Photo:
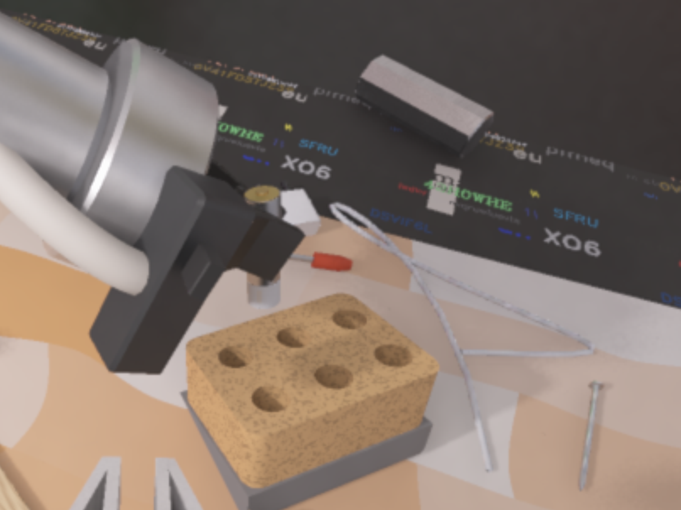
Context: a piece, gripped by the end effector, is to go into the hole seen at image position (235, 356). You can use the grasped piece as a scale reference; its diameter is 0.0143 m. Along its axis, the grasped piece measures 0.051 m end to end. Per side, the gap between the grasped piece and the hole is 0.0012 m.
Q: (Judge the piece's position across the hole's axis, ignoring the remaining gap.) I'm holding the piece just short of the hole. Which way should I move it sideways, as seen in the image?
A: Left.
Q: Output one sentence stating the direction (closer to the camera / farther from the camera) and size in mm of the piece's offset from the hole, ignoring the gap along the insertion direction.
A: The piece is 3.1 mm farther from the camera.
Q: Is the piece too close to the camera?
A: No.
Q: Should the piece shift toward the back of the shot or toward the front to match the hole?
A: Toward the front
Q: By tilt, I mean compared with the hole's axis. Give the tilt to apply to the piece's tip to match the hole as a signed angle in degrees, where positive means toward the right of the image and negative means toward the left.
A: -4°
